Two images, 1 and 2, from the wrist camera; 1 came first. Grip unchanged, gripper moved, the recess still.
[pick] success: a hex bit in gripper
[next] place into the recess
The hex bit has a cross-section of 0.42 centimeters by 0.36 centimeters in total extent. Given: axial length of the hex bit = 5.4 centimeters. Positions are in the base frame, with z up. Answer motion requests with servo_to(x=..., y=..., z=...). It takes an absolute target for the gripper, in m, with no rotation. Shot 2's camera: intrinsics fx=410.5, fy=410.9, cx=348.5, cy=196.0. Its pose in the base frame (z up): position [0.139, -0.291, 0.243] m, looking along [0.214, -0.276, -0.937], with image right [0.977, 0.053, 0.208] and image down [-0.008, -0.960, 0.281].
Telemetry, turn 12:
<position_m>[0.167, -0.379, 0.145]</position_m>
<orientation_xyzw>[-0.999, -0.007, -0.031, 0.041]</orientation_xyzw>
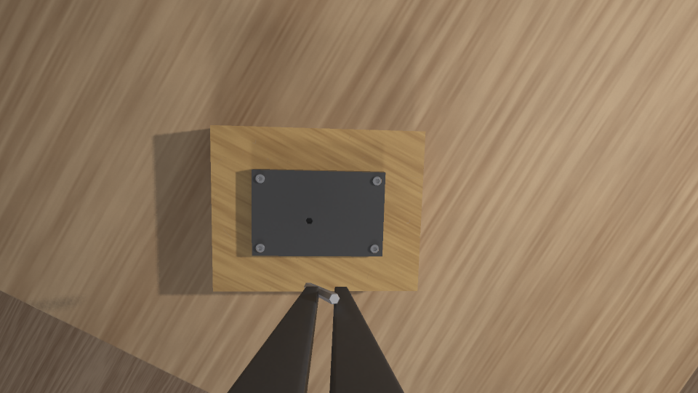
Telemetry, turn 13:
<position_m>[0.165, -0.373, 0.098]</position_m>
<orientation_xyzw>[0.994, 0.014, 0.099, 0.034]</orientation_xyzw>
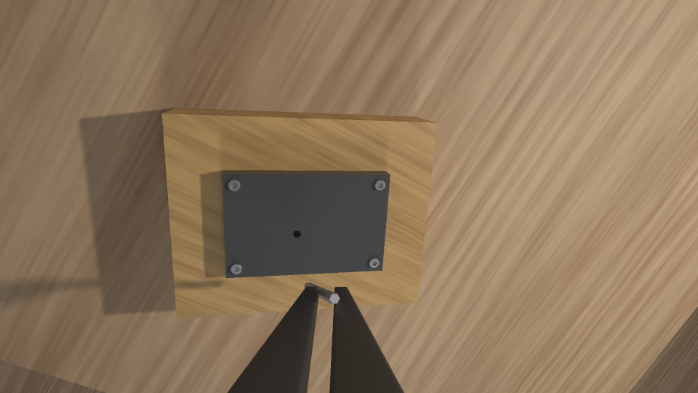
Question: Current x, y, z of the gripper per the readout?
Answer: [0.165, -0.373, 0.098]
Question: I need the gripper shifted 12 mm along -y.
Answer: servo_to(x=0.165, y=-0.385, z=0.098)
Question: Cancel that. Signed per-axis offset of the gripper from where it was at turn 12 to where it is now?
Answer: [-0.002, 0.006, -0.047]
